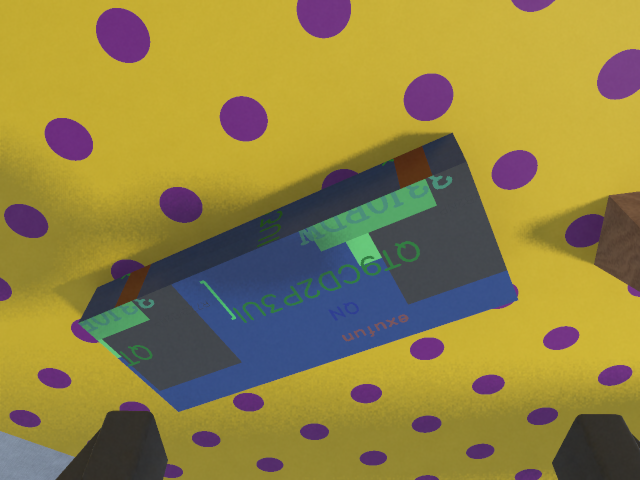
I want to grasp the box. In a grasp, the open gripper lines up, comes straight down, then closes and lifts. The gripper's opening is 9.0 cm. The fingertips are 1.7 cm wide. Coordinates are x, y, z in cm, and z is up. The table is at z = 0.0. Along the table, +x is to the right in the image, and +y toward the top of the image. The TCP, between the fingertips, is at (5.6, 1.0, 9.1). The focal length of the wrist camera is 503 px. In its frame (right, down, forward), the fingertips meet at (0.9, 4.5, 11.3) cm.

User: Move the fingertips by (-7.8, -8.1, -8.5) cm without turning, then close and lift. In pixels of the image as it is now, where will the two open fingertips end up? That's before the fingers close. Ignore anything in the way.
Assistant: (71, 368) and (269, 369)

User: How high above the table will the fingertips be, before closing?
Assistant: 0.6 cm

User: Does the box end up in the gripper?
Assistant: No.
